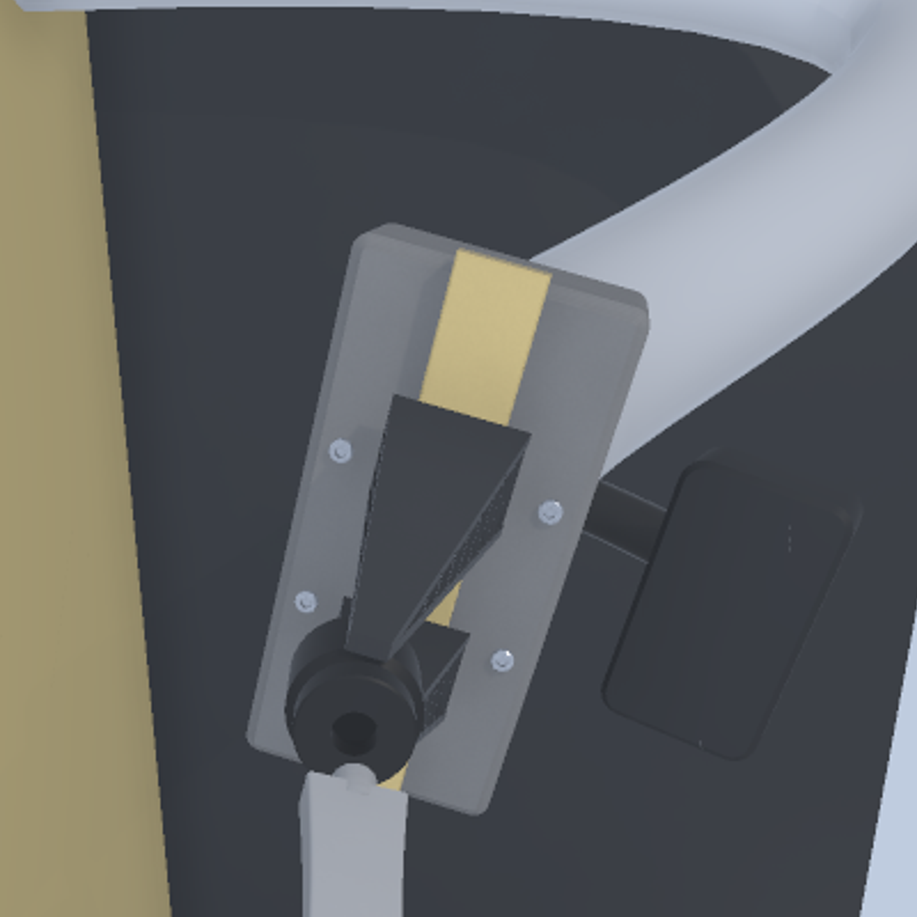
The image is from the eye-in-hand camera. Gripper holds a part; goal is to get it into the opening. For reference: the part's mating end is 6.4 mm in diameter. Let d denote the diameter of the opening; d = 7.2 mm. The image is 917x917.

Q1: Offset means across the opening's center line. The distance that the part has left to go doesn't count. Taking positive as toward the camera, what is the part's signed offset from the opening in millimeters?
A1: +1.3 mm
